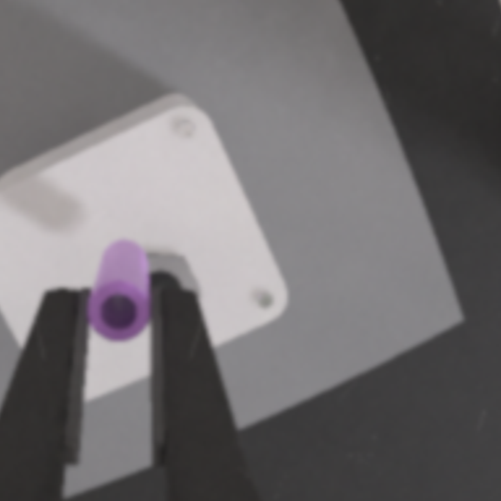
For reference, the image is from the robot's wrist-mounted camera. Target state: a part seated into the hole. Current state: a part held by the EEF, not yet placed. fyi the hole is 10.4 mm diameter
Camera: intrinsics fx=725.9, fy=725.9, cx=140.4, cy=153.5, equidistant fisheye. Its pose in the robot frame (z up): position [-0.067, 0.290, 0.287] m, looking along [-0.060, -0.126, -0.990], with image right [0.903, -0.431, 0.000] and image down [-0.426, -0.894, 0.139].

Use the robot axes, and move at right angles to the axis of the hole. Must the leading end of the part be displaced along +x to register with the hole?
yes
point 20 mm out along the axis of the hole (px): (162, 324)
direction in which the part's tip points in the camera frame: [-0.01, -0.02, 1.00]

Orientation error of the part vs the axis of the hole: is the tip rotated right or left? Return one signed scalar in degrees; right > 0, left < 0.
0
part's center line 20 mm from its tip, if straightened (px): (121, 291)
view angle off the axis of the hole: 19 degrees

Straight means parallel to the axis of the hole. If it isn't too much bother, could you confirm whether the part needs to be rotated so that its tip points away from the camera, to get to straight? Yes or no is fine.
No

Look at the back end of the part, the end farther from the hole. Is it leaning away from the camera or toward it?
Toward it

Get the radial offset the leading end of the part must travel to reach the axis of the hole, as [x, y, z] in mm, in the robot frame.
[3.1, -11.9, 0.0]
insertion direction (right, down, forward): [0.00, -0.14, 0.99]
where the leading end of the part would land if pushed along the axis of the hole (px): (124, 252)
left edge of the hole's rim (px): (137, 292)

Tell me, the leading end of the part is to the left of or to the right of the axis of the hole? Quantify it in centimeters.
0.8 cm left

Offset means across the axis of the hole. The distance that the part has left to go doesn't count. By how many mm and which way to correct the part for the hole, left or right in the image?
8 mm right

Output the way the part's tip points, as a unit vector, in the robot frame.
[-0.05, -0.10, -0.99]
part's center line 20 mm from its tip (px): (122, 279)
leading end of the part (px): (124, 261)

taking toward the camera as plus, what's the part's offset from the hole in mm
+9 mm

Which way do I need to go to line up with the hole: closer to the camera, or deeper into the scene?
Deeper into the scene.
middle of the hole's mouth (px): (160, 292)
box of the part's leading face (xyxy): [101, 239, 146, 283]
